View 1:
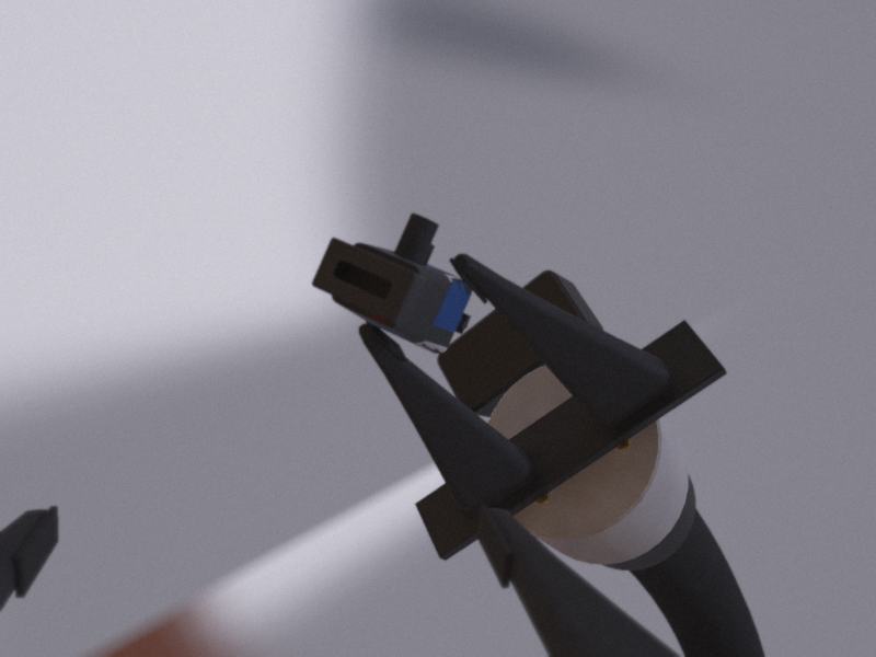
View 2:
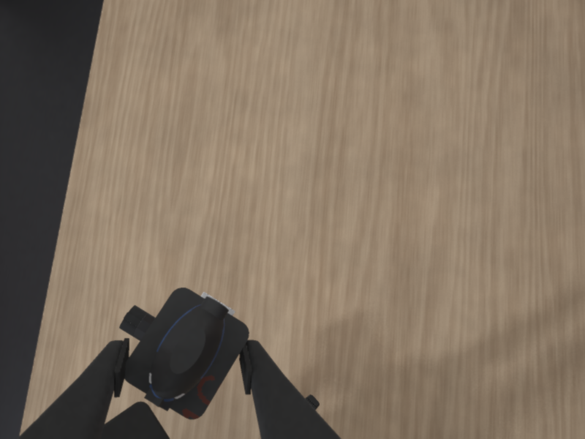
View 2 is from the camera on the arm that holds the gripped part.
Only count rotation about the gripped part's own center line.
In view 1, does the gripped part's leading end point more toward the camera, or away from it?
toward

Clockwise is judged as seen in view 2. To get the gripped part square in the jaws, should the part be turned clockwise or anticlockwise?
anticlockwise

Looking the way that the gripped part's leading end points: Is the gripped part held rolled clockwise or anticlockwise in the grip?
clockwise

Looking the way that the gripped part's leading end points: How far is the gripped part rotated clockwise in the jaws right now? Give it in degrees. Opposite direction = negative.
31

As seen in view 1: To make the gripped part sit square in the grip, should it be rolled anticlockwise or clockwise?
clockwise
